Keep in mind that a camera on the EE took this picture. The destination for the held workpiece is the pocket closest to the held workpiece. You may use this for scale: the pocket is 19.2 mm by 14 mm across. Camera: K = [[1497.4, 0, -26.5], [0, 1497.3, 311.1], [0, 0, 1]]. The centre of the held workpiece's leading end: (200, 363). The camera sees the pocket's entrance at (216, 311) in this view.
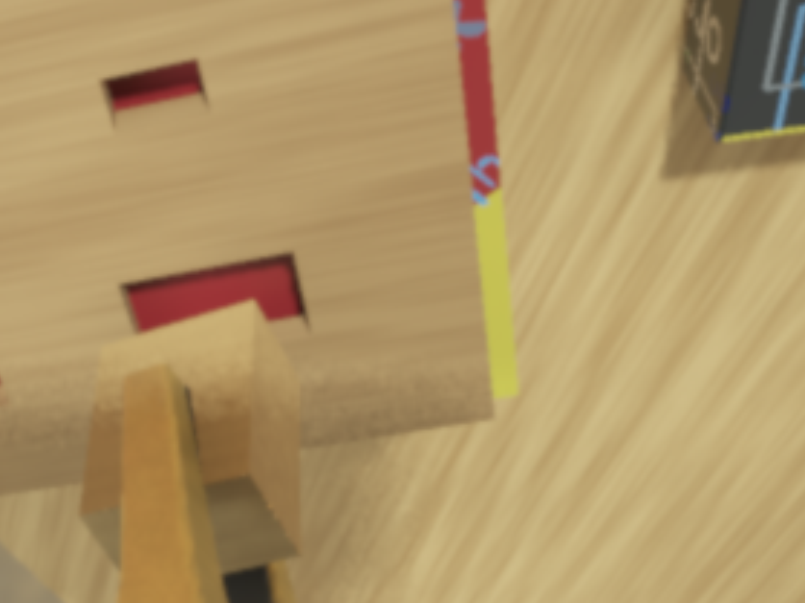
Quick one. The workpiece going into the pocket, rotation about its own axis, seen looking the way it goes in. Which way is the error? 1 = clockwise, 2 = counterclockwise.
2
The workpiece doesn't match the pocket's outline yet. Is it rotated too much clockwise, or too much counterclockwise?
It's rotated too much counterclockwise.
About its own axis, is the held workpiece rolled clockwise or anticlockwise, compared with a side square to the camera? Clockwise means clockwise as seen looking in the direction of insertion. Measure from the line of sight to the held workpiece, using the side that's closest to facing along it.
anticlockwise
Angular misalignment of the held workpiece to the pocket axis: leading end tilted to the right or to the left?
right
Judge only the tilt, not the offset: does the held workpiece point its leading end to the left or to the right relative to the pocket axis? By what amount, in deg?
6° right
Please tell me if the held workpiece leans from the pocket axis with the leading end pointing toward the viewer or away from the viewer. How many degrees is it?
5° away
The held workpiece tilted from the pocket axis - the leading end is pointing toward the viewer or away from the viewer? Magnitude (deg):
5° away
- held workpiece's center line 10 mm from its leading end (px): (196, 429)
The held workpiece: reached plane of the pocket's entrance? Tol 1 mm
no
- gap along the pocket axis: 7 mm
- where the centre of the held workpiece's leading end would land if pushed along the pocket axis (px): (196, 315)
